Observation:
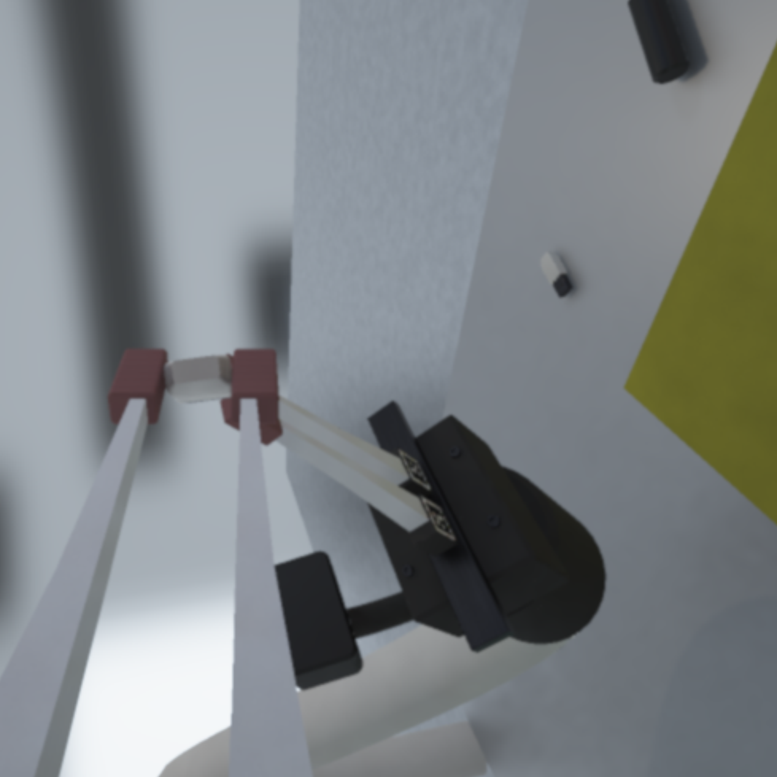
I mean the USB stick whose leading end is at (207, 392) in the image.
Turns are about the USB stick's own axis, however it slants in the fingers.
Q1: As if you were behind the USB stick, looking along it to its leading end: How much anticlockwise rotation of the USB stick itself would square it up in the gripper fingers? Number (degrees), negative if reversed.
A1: -8

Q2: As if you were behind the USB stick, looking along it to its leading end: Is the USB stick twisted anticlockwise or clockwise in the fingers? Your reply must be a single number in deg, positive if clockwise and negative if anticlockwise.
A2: -8

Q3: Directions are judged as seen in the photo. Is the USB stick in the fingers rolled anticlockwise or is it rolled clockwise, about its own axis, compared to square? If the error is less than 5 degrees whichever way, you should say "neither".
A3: Anticlockwise
